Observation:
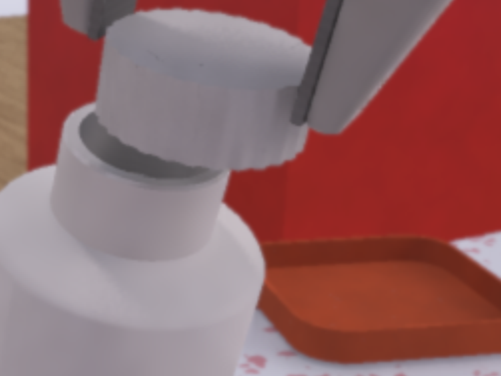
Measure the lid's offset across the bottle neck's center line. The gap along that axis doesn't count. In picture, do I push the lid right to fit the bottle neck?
No
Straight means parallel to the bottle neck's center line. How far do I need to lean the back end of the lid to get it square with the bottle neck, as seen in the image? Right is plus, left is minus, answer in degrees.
3°
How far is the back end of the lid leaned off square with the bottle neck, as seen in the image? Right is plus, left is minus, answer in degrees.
-3°
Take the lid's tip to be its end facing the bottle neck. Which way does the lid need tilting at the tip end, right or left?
Left
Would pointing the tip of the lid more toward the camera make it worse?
Yes
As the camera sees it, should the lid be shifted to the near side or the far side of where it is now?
the far side
